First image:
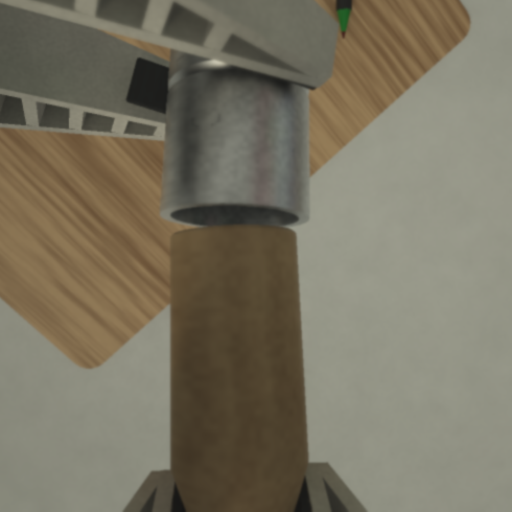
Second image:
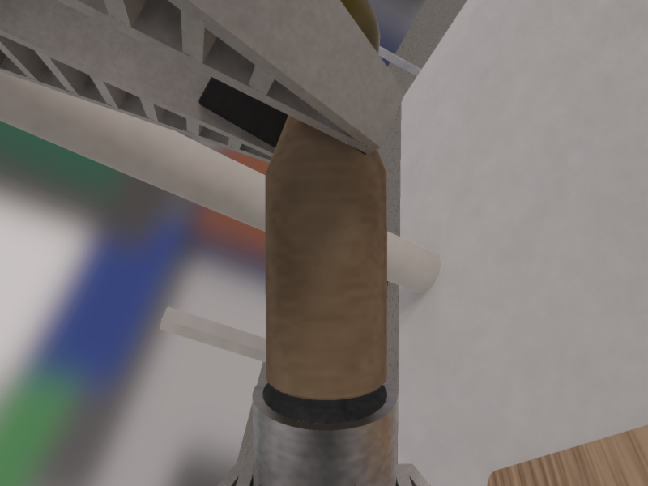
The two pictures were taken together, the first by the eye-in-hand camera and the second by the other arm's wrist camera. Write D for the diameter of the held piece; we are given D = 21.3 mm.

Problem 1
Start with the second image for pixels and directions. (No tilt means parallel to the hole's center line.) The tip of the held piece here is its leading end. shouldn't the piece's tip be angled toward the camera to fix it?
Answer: no
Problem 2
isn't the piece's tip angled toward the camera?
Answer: yes
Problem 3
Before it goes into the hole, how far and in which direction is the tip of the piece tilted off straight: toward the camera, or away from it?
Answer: 3° toward the camera
